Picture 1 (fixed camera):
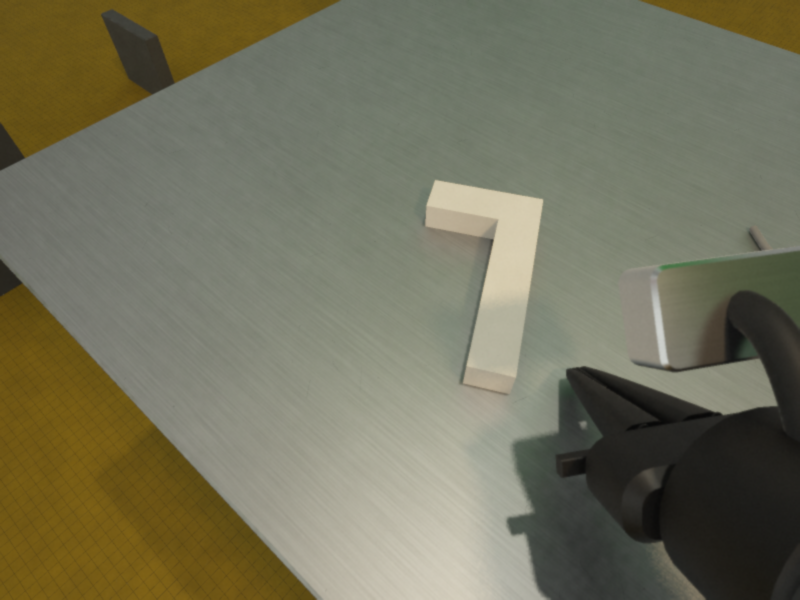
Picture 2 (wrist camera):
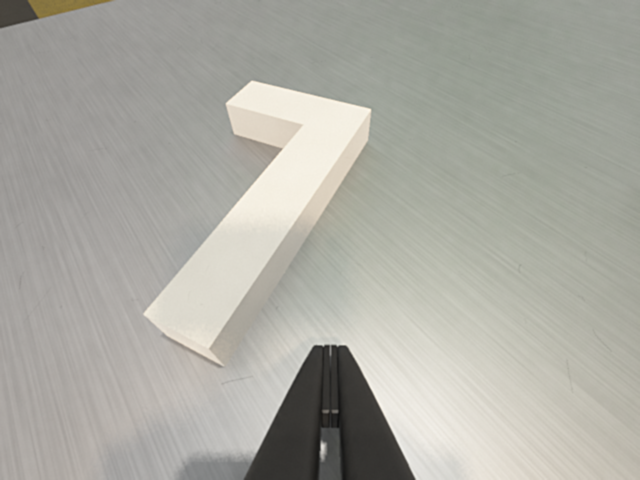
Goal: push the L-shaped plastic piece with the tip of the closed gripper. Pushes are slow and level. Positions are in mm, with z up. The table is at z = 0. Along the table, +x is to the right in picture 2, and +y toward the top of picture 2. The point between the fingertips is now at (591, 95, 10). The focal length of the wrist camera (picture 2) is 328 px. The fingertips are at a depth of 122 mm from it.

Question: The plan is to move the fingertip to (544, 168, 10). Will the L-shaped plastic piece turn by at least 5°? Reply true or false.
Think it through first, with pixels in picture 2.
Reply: The push goes from (330, 350) to (235, 206).
In picture 2, it goes mostly up.
The center of mass is at (284, 176).
The push's line passes left of the center of mass.
Pushing up, left of the center of mass, turns it clockwise.
Answer: true
